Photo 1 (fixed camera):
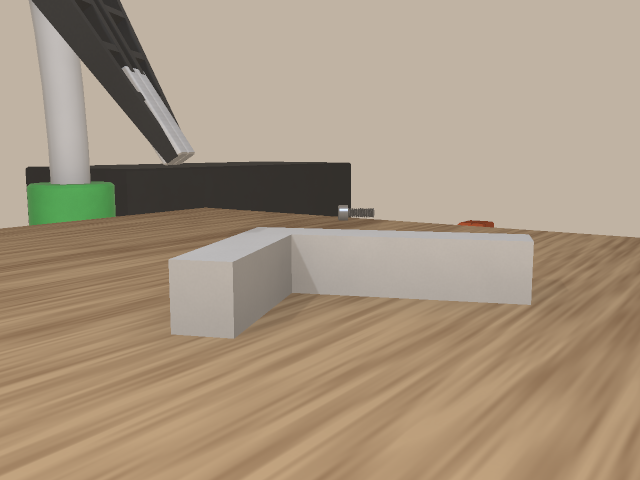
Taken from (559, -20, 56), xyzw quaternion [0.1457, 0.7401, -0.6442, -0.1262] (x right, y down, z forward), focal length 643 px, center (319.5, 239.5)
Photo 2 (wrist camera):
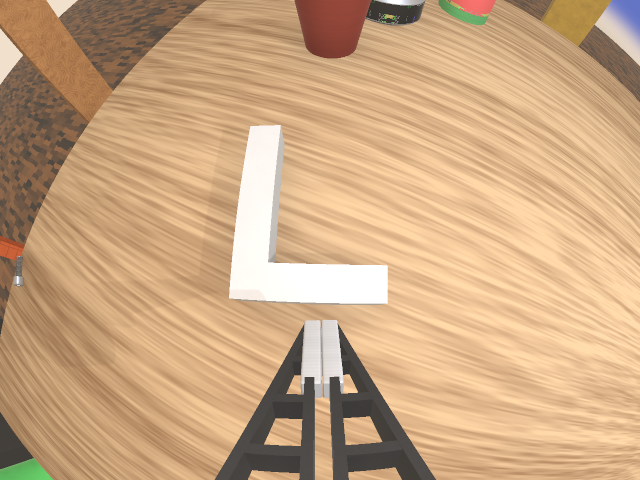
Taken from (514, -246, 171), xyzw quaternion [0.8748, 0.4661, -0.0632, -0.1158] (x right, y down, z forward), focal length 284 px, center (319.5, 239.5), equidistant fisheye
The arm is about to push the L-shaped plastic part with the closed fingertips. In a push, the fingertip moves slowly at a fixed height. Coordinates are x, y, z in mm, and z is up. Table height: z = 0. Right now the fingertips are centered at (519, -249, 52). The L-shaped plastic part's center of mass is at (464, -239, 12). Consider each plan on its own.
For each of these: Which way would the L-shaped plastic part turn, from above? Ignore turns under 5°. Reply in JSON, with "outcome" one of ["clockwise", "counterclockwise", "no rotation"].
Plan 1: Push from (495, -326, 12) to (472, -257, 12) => {"outcome": "no rotation"}
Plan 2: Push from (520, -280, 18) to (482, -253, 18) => {"outcome": "no rotation"}
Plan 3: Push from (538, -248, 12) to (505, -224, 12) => {"outcome": "counterclockwise"}
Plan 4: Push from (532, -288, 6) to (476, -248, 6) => {"outcome": "no rotation"}
